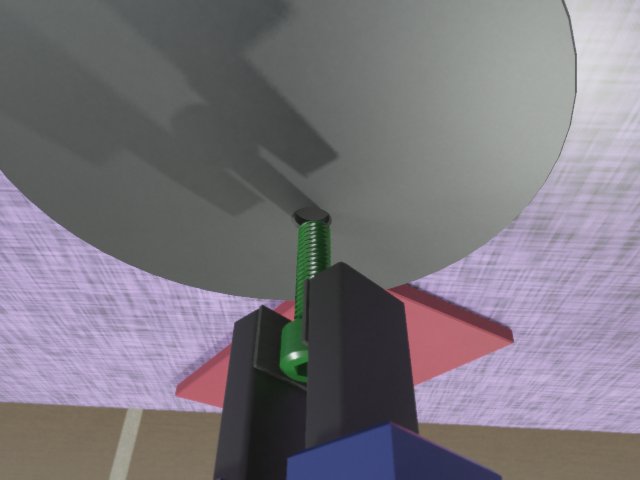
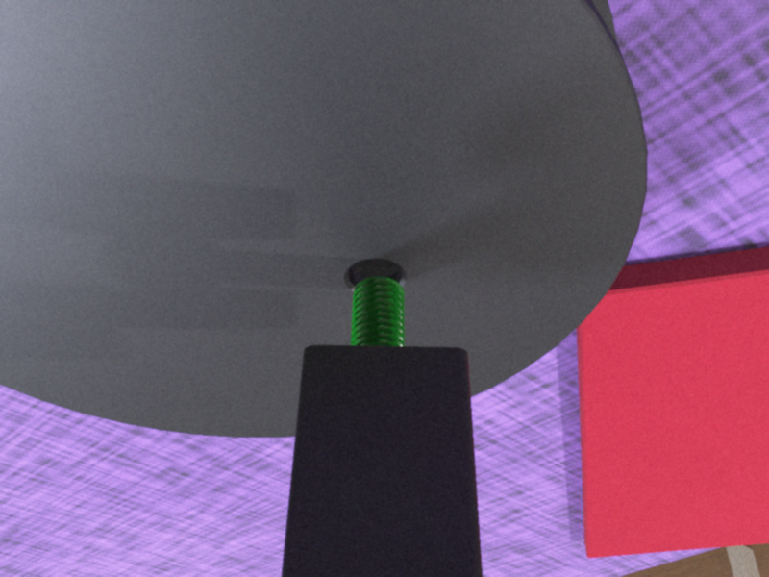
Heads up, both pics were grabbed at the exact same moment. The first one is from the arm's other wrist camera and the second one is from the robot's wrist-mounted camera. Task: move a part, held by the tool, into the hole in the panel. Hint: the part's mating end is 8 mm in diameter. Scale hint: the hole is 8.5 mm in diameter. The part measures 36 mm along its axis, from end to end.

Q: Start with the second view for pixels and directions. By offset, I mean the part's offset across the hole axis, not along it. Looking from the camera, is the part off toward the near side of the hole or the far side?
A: Near side
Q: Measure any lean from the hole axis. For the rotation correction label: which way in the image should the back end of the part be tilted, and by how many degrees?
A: Right, 2°
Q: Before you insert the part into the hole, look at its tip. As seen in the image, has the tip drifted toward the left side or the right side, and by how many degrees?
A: The right side, 2 degrees
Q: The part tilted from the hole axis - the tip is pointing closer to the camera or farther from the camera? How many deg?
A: farther, 4 degrees
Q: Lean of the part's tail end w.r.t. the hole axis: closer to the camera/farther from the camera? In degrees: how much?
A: closer, 4 degrees
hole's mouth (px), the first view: [311, 220]
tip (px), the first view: [314, 230]
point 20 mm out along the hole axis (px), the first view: [306, 290]
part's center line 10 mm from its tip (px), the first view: [313, 263]
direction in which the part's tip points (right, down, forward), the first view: [0.01, -0.74, 0.67]
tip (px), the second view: [378, 292]
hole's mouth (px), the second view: [375, 278]
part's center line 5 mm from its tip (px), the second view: [378, 317]
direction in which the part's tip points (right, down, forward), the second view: [0.01, -0.74, 0.67]
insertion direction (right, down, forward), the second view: [-0.01, -0.79, 0.61]
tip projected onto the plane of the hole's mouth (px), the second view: [378, 275]
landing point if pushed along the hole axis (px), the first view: [315, 219]
